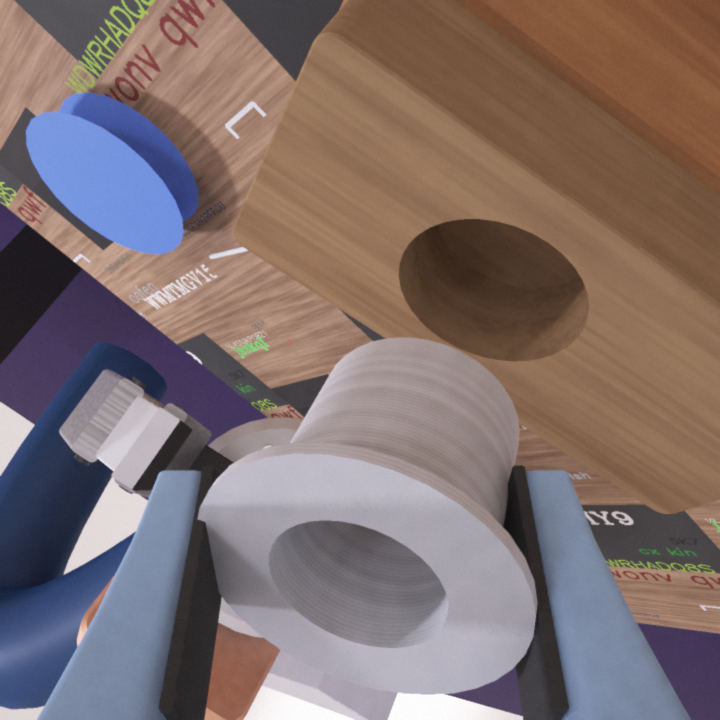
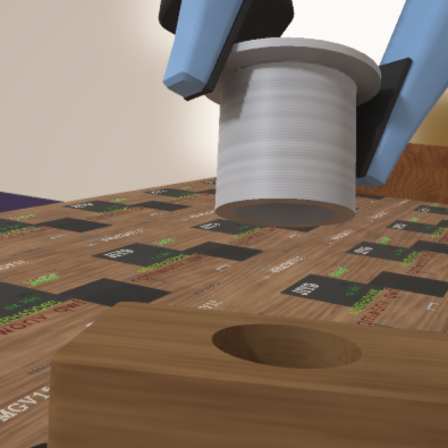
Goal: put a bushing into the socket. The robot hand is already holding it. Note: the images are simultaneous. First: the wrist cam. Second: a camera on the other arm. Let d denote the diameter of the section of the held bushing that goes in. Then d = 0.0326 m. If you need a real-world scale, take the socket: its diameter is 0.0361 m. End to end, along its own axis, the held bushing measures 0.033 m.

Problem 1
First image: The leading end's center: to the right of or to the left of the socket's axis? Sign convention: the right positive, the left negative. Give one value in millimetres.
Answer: -3
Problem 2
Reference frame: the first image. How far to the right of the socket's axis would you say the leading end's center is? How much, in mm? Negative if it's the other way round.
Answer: -3
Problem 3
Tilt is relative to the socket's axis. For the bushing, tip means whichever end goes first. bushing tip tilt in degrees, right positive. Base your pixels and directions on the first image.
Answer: -2
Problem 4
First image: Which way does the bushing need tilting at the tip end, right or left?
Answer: Right
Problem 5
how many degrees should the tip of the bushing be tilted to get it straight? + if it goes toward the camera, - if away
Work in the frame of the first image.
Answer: +17°
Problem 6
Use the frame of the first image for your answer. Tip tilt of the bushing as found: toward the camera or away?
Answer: As found, the tip is tilted 17° away from the camera.
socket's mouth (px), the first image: (489, 296)
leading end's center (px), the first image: (417, 422)
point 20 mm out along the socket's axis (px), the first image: (457, 377)
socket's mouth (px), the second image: (286, 343)
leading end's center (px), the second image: (284, 214)
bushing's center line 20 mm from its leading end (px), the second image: (286, 132)
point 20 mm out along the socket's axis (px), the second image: (293, 262)
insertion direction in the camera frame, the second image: [-0.08, 0.99, 0.13]
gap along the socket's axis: 31 mm
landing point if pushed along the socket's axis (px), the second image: (273, 344)
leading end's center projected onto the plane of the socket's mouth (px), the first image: (472, 290)
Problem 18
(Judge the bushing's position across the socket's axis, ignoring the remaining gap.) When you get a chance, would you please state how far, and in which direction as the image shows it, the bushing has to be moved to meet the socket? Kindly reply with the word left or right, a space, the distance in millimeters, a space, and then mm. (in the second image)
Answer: right 3 mm
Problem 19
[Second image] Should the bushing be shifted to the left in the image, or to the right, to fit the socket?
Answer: It should be shifted to the right.
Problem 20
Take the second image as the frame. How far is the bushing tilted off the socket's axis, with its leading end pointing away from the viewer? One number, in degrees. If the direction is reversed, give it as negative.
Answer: -17
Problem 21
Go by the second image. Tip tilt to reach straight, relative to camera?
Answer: 17° away from the camera.
